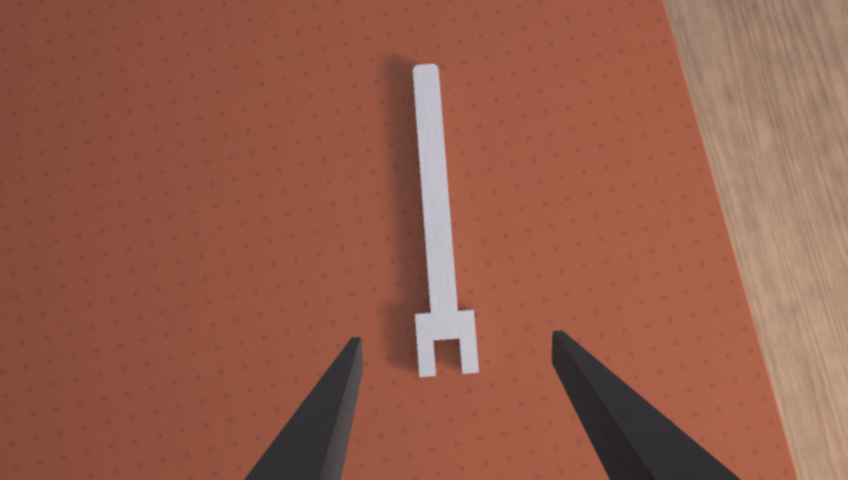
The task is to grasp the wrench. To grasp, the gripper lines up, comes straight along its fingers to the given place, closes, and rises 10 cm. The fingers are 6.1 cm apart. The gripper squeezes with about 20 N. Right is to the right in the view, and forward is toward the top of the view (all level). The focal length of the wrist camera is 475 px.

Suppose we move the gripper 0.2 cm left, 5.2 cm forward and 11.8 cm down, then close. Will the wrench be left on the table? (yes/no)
yes

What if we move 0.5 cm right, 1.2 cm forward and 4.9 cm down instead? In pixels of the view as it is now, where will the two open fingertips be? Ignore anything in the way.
(389, 306) and (532, 301)

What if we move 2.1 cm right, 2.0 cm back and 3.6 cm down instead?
(426, 390) and (581, 385)
